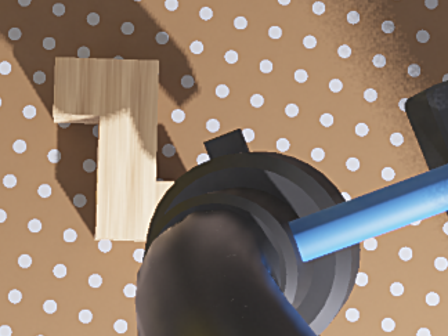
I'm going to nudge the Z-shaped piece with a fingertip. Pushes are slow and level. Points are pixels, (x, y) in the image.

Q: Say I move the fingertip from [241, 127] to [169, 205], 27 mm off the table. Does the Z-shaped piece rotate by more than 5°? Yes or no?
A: Yes
